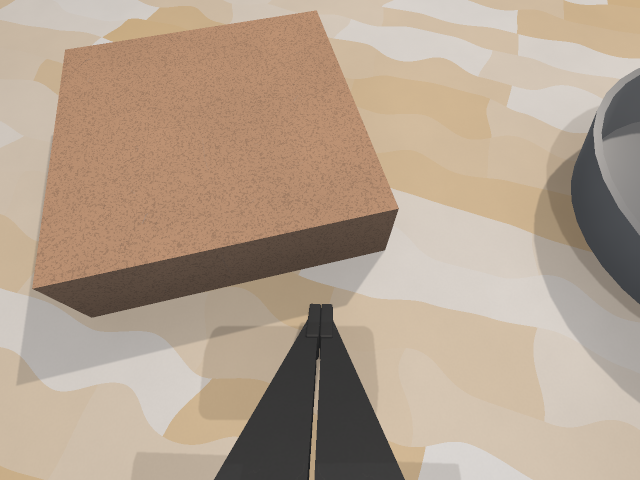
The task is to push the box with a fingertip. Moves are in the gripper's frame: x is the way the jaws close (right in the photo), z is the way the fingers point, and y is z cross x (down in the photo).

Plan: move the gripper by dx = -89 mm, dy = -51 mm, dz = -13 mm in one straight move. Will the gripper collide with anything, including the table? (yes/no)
yes

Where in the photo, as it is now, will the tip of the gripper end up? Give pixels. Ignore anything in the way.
(74, 196)

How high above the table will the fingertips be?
49 mm

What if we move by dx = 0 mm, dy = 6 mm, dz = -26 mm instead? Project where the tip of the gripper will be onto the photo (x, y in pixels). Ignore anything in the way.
(318, 362)
